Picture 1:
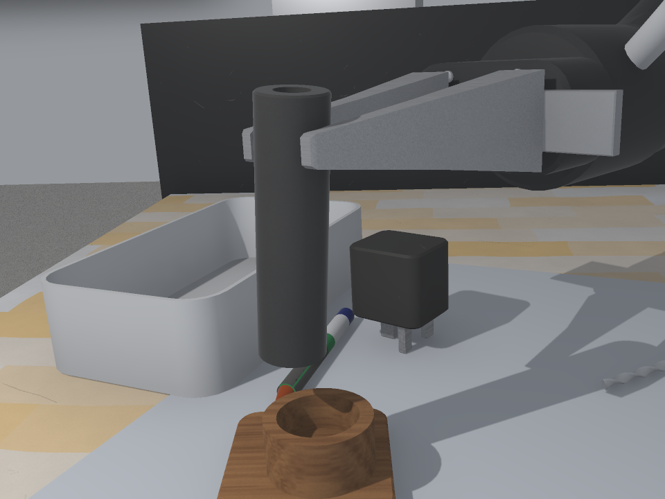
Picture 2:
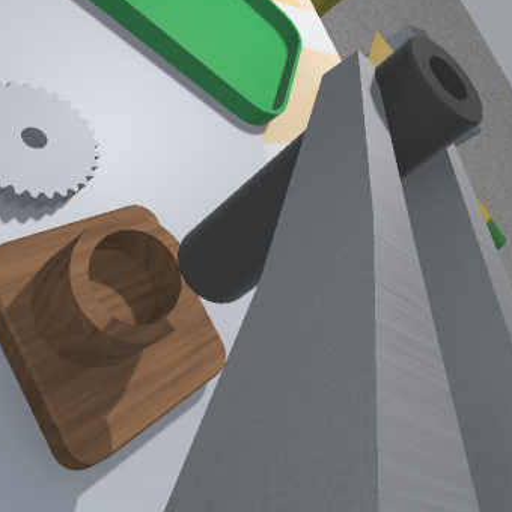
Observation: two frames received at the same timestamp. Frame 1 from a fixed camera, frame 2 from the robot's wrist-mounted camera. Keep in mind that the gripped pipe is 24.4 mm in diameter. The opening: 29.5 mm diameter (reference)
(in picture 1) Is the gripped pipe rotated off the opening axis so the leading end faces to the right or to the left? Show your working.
Leading end at (292, 350)
50 mm back along its center line: (292, 217)
If it were straight, that would be at (282, 214)
The difference has a component of 9.8 px to the right
At about 3.01 px/mm, that's 9.8 / 3.01 = 3.3 mm
Its tail end leans asin(3.3 / 50) = 4° that way, so its leading end points to the left
Answer: Left
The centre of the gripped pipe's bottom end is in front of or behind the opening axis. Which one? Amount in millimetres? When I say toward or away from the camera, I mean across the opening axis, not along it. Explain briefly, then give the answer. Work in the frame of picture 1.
Picture 1: leading end at (292, 350), opening at (317, 414)
Picture 2: leading end at (216, 263), opening at (137, 275)
Let g be the gap along the axis, d the offset away from picture 1's camera, and s the offset to the right in picture 1
s ≈ -7.4 mm
In picture 1 it looks 22.9 mm out along the axis: 0.87 g + 0.5 d + 0.01 s = 22.9
In picture 2 it looks 10.2 mm across the axis (down is positive): 1.0 d - 0.07 s = 10.2
Solving: g = 20.8 mm, d = 9.7 mm
Answer: Behind, 9.7 mm
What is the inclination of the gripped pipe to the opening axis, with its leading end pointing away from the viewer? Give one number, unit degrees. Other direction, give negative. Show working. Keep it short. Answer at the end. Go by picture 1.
Leading end at (292, 350)
50 mm back along its center line: (292, 217)
If it were straight, that would be at (282, 214)
The difference has a component of 2.8 px toward the viewer
At about 0.72 px/mm, that's 2.8 / 0.72 = 3.9 mm
Its tail end leans asin(3.9 / 50) = 4° that way, so its leading end points away from the viewer
Answer: 4
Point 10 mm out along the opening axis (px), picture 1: (316, 389)
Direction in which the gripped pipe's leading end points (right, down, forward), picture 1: [-0.02, 0.93, 0.36]
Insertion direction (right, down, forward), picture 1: [0.05, 0.96, 0.29]
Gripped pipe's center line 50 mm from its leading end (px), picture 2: (326, 175)
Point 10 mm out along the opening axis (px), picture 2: (158, 261)
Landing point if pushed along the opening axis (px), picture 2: (173, 291)
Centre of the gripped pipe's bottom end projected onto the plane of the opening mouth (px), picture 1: (296, 402)
